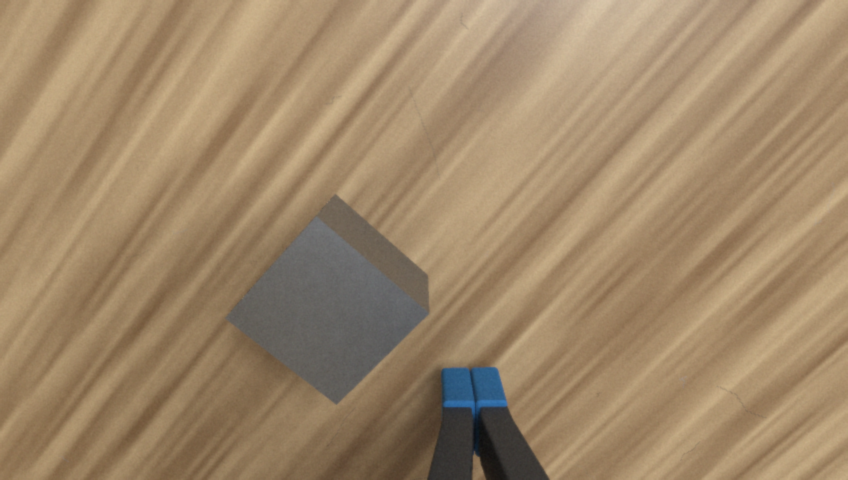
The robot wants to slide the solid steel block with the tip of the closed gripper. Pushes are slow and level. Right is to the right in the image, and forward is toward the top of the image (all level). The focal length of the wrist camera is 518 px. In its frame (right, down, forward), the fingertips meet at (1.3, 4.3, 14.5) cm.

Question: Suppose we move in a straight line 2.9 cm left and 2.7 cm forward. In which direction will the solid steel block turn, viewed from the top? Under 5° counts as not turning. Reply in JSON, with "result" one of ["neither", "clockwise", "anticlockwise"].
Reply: {"result": "neither"}

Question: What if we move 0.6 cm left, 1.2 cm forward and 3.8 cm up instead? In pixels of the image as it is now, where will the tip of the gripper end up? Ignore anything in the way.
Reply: (459, 447)

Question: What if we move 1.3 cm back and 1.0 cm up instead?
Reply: (471, 456)

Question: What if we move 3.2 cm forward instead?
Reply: (472, 287)

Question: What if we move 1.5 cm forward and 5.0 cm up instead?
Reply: (498, 478)
